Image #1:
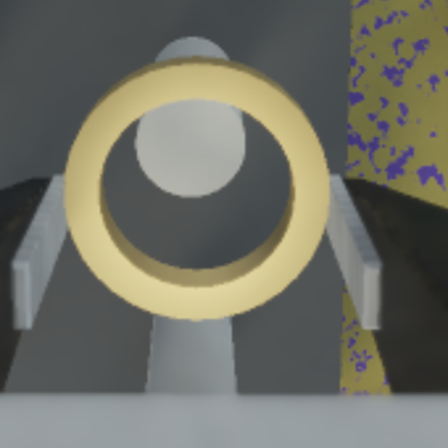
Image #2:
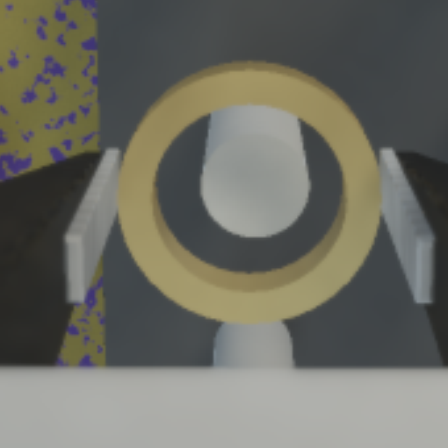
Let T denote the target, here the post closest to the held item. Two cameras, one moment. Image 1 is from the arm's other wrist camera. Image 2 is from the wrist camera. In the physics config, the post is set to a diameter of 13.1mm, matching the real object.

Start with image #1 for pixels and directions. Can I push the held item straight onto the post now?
Yes. It's lined up and straight, so slide it straight on.
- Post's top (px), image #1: (190,143)
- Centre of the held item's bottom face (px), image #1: (196,180)
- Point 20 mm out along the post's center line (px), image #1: (189,190)
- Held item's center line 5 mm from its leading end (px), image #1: (196,193)
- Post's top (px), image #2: (255,186)
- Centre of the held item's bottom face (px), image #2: (249,185)
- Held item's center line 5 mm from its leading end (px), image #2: (249,198)
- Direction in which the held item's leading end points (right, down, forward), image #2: [0.01, -0.19, 0.98]
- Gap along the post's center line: 7.6 mm
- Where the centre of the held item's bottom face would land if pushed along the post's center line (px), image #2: (249,166)
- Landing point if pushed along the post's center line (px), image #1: (196,163)
